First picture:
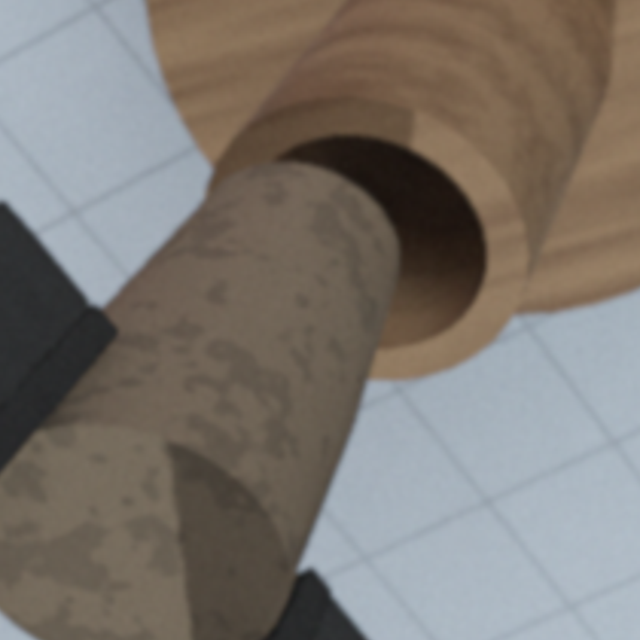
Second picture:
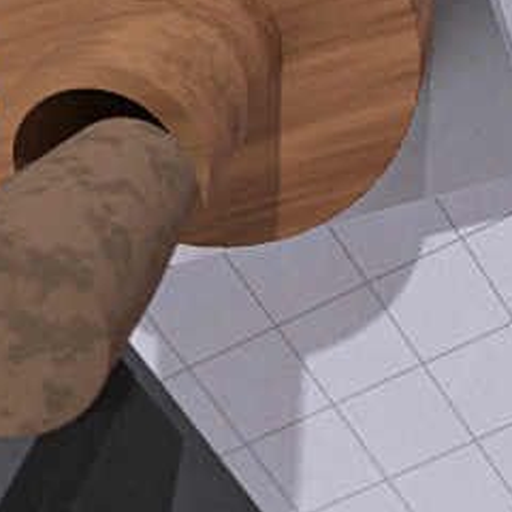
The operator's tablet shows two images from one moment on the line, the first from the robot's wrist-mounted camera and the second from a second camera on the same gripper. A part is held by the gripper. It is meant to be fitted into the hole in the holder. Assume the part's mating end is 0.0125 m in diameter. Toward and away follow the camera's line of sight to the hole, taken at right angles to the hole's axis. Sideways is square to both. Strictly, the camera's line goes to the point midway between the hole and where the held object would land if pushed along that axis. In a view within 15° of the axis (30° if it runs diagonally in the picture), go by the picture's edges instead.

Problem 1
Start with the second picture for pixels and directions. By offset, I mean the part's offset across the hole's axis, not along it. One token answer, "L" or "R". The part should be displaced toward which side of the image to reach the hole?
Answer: L

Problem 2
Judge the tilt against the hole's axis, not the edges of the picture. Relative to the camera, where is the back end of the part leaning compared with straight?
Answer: Toward the camera

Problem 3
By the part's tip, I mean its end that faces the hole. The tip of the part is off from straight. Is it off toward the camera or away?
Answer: away

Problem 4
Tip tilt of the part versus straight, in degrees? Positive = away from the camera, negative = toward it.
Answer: +2.5°

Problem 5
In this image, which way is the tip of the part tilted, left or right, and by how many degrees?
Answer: Right, 2.3 degrees

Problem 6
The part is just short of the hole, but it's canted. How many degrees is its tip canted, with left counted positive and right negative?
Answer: -2.3°
